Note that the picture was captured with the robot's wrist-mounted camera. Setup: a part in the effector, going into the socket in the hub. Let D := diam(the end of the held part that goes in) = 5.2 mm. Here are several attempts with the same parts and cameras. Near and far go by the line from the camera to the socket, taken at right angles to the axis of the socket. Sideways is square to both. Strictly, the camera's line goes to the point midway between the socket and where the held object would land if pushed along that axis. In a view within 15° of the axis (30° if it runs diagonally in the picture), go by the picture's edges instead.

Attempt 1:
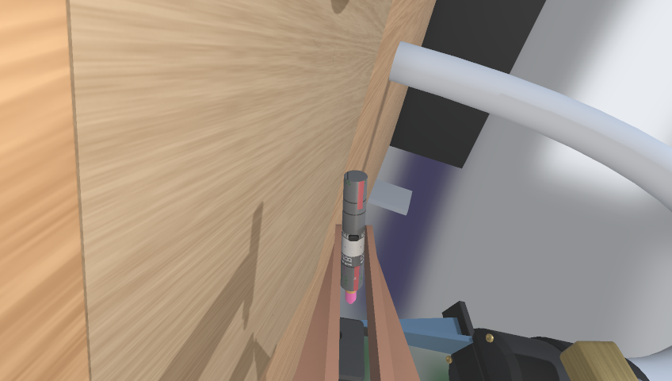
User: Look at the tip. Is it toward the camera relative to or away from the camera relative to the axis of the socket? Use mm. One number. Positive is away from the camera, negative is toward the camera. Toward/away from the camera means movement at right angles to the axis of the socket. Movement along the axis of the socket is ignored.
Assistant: 2.9
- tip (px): [350, 301]
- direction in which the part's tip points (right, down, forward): [-0.01, 0.85, 0.53]

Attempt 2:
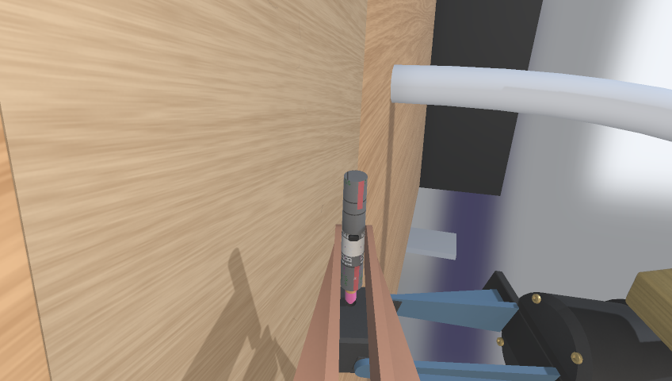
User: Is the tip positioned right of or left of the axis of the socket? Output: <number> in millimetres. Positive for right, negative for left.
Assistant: 0.0
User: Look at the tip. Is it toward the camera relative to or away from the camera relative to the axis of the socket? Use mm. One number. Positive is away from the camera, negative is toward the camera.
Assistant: 0.0
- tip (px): [350, 301]
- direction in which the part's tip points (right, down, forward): [-0.01, 0.85, 0.53]

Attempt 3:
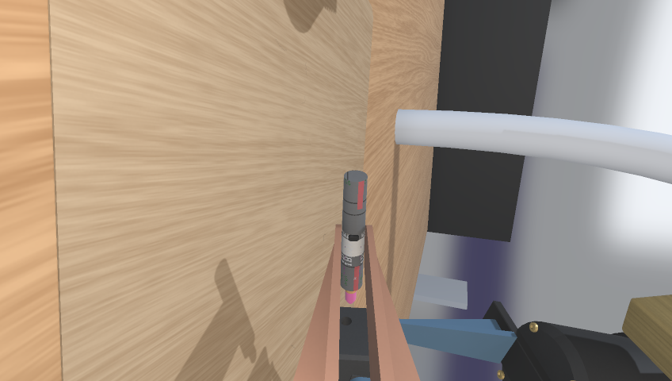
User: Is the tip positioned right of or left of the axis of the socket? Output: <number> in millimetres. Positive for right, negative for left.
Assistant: 1.7
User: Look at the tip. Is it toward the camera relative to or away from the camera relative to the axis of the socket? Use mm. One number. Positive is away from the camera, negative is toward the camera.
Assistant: 1.0
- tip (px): [350, 301]
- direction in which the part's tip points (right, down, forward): [-0.01, 0.85, 0.53]

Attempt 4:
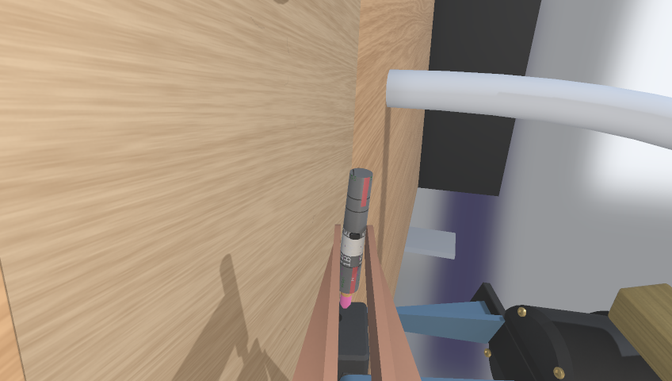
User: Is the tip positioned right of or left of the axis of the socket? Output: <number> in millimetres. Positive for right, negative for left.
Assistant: 3.8
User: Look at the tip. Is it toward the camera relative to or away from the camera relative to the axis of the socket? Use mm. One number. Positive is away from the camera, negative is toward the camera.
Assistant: -0.7
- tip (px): [344, 306]
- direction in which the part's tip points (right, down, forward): [-0.08, 0.89, 0.46]

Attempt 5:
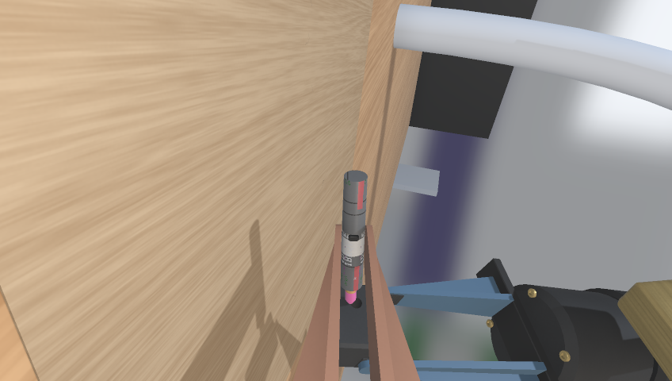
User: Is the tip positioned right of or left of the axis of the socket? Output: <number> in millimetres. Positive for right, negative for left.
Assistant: -2.8
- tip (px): [350, 301]
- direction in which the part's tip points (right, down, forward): [-0.01, 0.85, 0.53]
